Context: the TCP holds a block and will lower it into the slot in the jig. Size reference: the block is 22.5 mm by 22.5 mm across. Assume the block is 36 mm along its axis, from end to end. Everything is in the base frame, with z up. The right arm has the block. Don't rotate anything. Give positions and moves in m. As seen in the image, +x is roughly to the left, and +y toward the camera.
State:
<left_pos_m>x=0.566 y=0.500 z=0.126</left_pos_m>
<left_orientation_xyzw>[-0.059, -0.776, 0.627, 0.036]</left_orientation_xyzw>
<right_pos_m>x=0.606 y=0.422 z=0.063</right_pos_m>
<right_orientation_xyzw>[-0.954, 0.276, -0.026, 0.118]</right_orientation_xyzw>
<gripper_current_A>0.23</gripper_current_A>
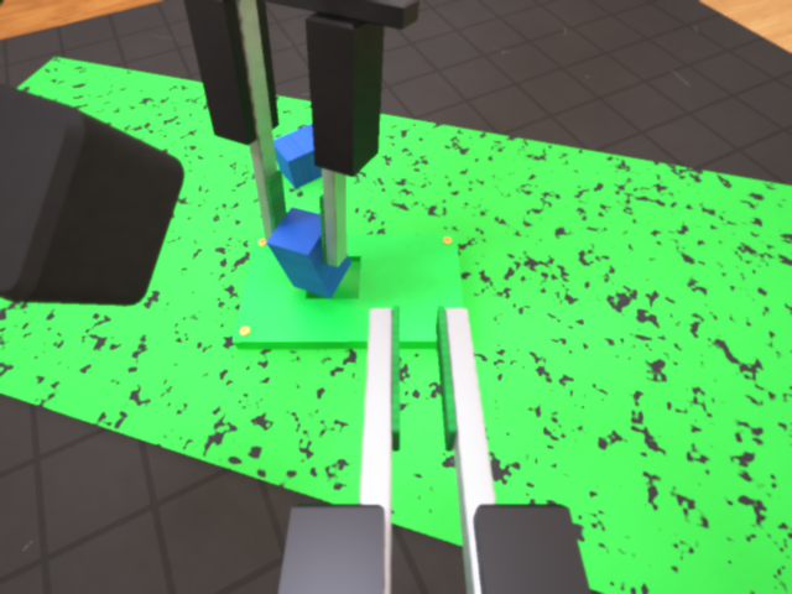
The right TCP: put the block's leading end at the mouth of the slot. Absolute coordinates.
x=0.601 y=0.419 z=0.057
